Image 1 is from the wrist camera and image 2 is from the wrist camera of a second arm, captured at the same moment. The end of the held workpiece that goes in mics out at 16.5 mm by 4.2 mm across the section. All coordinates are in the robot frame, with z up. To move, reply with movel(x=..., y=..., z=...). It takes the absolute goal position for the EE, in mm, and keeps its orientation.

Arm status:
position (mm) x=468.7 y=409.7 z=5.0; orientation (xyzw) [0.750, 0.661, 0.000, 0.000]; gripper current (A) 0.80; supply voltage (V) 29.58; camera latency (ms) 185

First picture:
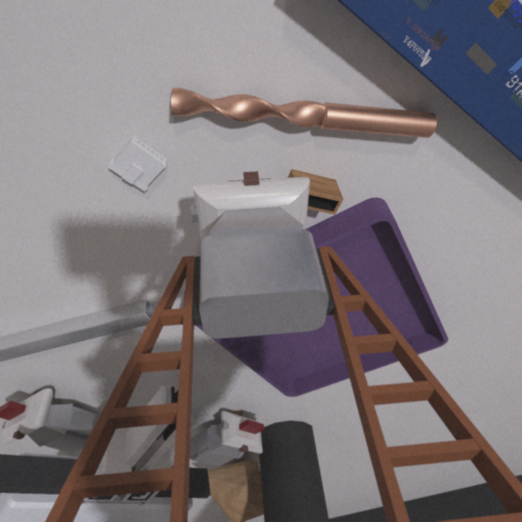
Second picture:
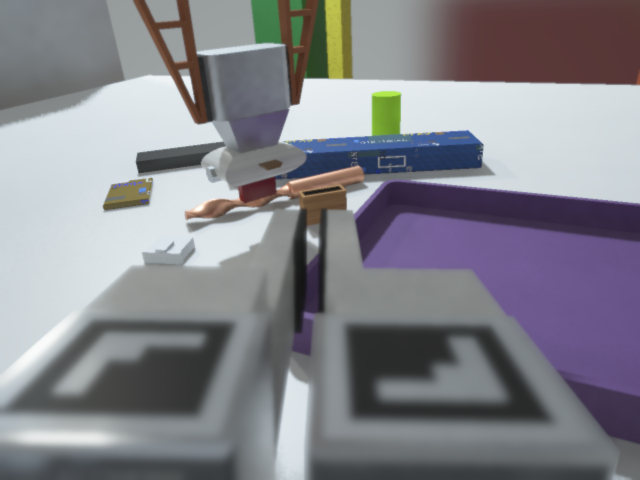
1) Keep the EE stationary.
movel(x=468.7, y=409.7, z=5.0)

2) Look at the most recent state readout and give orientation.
[0.750, 0.661, 0.000, 0.000]
